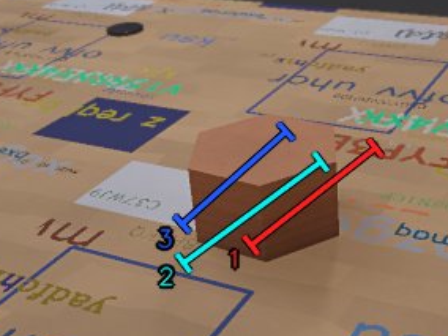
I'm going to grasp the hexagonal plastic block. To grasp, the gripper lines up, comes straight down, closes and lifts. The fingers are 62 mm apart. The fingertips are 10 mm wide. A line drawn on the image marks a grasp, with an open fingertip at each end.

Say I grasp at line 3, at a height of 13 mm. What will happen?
It's held firmly, and lifts cleanly.
